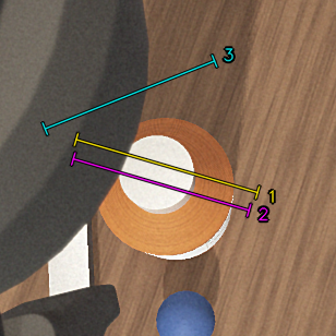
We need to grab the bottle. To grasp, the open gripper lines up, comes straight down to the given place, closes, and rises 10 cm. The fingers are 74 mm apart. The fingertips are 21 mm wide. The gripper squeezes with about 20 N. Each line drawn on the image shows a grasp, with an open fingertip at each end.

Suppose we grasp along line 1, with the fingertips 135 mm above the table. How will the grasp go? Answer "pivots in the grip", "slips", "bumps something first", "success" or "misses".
success
